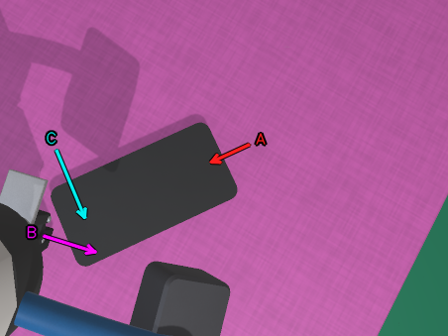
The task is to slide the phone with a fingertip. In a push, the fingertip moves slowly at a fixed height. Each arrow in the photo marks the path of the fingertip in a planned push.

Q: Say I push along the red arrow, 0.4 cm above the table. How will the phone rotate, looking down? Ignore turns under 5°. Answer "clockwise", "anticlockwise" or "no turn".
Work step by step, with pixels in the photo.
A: The push goes from (248, 144) to (211, 161).
In the photo, it goes mostly left.
The center of mass is at (144, 192).
The push's line passes through the center of mass.
Pushing left, through the center of mass, slides it with almost no turn.
Answer: no turn
